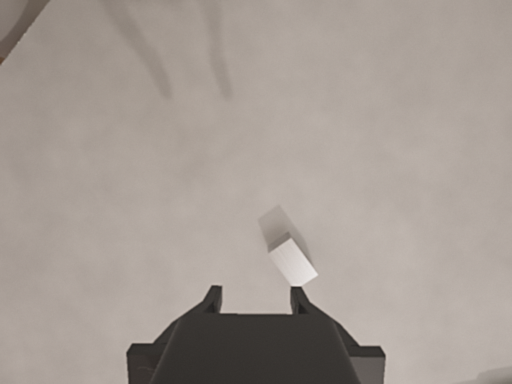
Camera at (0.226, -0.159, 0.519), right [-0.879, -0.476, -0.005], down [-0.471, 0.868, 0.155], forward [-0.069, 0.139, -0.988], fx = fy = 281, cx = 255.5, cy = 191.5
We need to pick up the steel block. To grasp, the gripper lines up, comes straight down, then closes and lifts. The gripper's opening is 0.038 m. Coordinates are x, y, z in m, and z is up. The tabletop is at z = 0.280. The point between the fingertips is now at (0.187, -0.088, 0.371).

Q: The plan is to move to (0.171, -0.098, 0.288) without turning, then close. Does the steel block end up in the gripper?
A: No

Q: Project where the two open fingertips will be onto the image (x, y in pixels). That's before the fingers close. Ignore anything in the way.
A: (257, 242) and (301, 242)
